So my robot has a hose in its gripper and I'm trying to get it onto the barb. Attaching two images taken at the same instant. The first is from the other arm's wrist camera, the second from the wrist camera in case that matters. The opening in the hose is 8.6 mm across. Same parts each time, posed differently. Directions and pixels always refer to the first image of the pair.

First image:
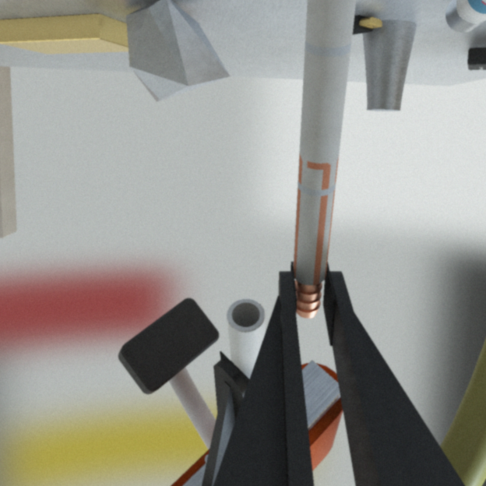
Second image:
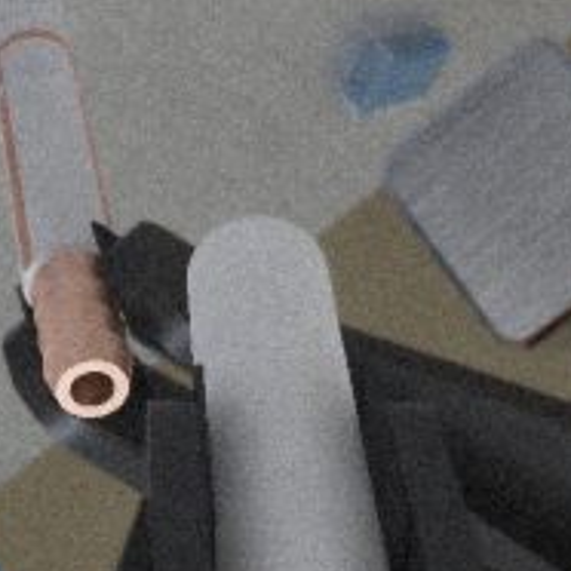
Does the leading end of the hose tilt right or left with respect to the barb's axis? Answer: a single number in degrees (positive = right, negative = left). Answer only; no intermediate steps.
0.2

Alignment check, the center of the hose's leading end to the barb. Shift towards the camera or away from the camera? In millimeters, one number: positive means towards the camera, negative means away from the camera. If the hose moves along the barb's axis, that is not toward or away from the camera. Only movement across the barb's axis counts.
-1.6

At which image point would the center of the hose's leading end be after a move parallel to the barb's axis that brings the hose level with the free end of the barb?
[245, 312]

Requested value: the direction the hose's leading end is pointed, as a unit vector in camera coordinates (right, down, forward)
[0.00, -0.67, -0.74]

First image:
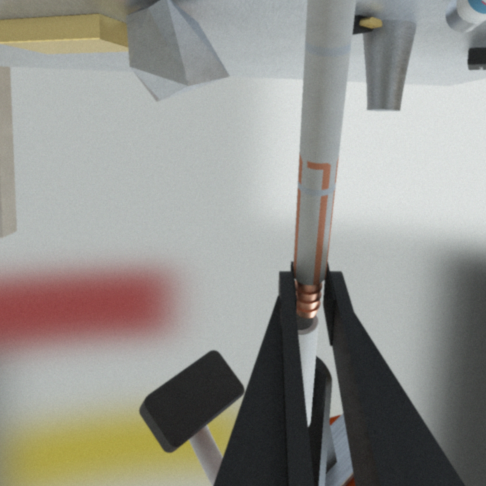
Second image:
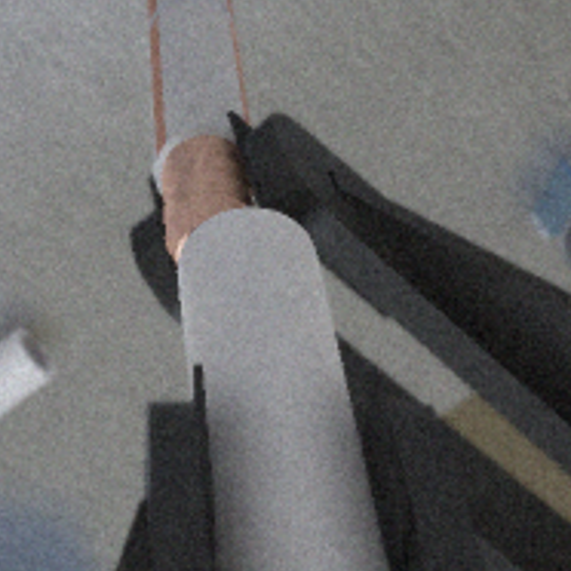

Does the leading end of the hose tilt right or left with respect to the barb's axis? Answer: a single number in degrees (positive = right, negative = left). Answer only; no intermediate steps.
-0.8

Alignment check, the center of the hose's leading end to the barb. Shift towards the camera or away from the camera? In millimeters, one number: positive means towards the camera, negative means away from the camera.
-1.8

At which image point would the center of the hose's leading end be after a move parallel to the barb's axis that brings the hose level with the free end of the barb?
[299, 314]

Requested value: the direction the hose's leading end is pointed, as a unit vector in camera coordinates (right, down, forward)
[-0.01, -0.82, -0.58]

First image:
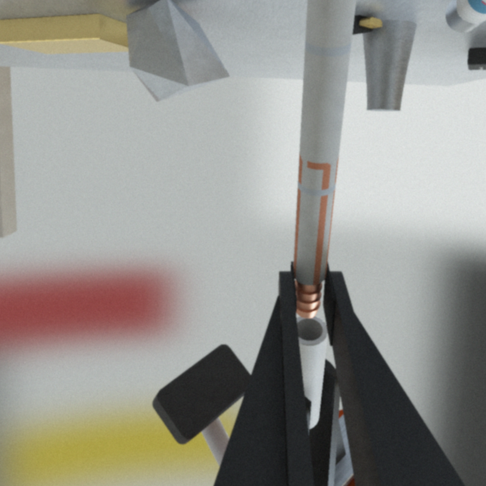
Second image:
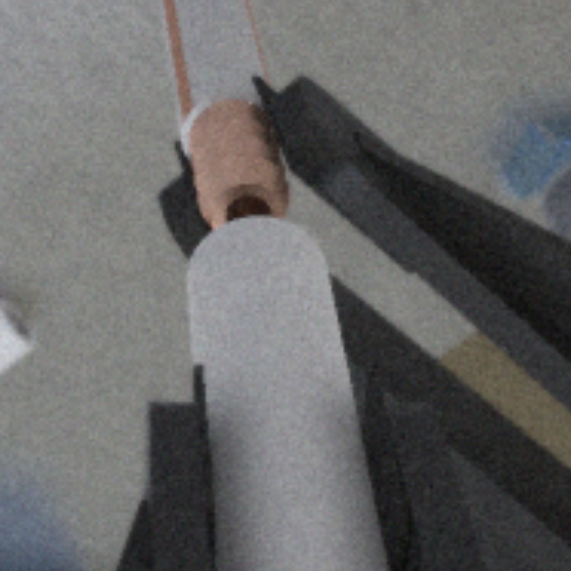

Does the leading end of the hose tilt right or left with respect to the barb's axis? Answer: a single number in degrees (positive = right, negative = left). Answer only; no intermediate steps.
-0.8

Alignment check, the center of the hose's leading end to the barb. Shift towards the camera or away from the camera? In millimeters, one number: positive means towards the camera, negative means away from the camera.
-1.0

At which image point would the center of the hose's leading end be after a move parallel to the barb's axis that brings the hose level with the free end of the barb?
[310, 313]

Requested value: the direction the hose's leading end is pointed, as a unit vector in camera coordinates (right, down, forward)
[-0.02, -0.77, -0.64]
